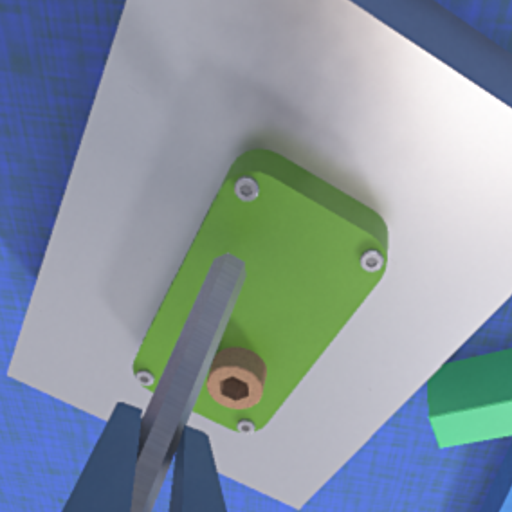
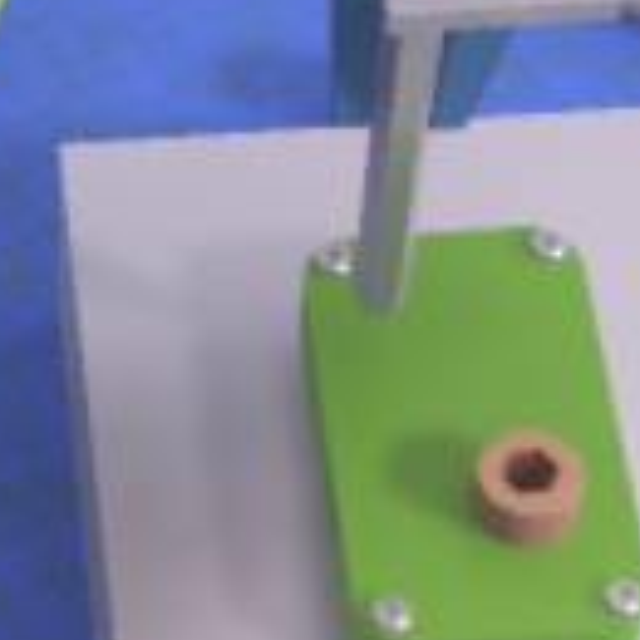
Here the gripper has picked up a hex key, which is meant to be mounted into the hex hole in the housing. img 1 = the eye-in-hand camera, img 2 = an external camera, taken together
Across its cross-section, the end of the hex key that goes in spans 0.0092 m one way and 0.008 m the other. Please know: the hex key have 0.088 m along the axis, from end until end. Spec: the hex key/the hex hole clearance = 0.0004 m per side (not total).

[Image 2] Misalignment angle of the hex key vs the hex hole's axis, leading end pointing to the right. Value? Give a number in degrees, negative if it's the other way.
-1
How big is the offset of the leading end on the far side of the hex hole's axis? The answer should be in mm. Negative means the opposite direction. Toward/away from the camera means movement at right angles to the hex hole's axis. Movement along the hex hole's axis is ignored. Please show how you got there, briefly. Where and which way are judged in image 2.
Image 2: leading end at [378, 294], hex hole at [529, 471]
Image 1: leading end at [230, 266], hex hole at [234, 388]
Let g be the gap along the axis, d the offset away from image 2's camera, and s the offset to the right in image 2
s ≈ -27.7 mm
In image 2 it looks 24.8 mm out along the axis: 0.62 g + 0.79 d + 0.03 s = 24.8
In image 1 it looks -29.8 mm out along the axis: 0.68 g - 0.65 d + 0.35 s = -29.8
Solving: g = 0.8 mm, d = 31.8 mm
So: 31.8
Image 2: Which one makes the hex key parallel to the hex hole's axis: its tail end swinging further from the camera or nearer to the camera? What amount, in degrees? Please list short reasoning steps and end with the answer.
If it were straight, the hex key would be seen about 40° from end-on
It's seen about 31° from end-on
Its tail end leans 40 - 31 = 9° nearer to the camera, so its leading end points further from the camera
So: Further, 9°
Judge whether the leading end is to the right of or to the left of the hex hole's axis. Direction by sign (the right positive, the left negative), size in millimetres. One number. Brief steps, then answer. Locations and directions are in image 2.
Leading end at [378, 294], hex hole at [529, 471]
Gap along the axis ≈ 0.8 mm
Pushed straight in, it lands at [378, 297]
Its miss has a component of 172.0 px to the left
Scale that way ≈ 6.21 px/mm
Offset = 172.0 / 6.21 = 27.7 mm
So: -27.7
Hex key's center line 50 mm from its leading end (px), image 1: [167, 414]
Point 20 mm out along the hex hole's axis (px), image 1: [221, 435]
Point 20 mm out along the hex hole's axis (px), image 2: [542, 392]
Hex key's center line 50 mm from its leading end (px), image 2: [399, 127]
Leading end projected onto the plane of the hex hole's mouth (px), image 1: [231, 264]
